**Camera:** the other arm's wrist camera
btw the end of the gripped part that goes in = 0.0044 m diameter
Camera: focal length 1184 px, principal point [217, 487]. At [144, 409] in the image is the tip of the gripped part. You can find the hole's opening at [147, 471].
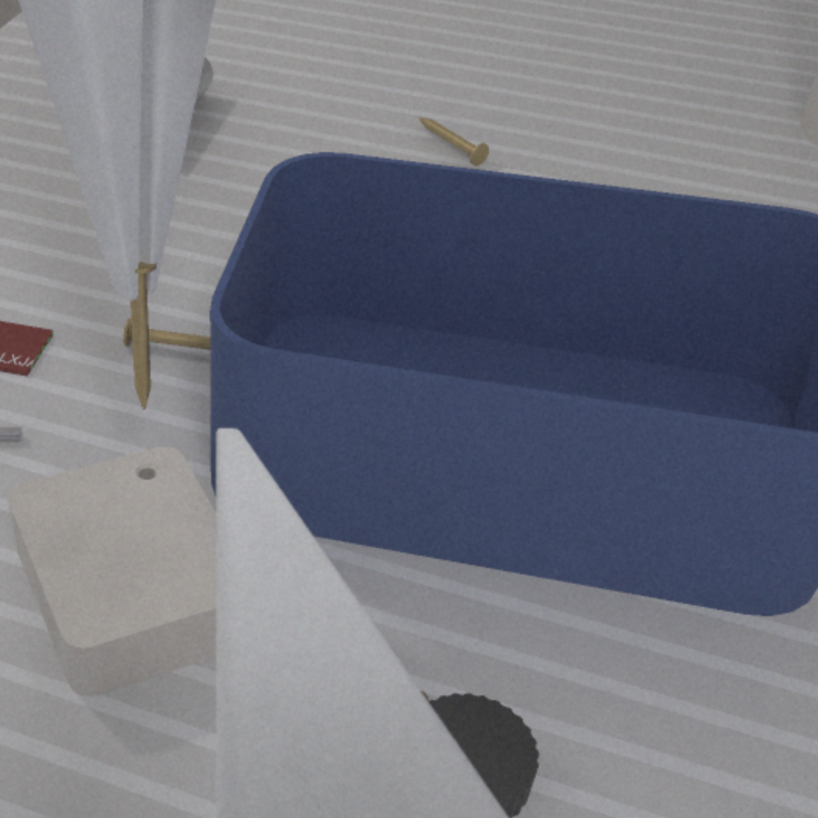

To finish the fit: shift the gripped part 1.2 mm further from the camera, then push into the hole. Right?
Not yet. Swing the gripped part's top 18° nearer to the camera, pivoting on its bottom. Then make that move, and push it straight in.
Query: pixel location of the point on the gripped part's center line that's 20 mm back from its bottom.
[140, 338]
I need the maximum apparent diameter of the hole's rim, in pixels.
17
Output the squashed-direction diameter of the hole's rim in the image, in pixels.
12
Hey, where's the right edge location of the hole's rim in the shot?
[155, 471]
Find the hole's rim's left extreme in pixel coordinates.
[138, 472]
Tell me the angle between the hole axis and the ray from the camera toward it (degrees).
47
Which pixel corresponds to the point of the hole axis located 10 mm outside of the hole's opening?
[145, 445]
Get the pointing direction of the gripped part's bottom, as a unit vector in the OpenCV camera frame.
[0.02, 0.90, 0.44]
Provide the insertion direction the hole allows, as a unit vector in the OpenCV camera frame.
[0.00, 0.72, 0.70]
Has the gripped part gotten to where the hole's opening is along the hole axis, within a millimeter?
no
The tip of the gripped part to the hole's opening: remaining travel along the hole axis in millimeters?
23.9 mm
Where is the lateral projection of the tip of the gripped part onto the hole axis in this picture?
[143, 406]
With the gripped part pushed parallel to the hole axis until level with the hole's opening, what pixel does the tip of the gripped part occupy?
[147, 474]
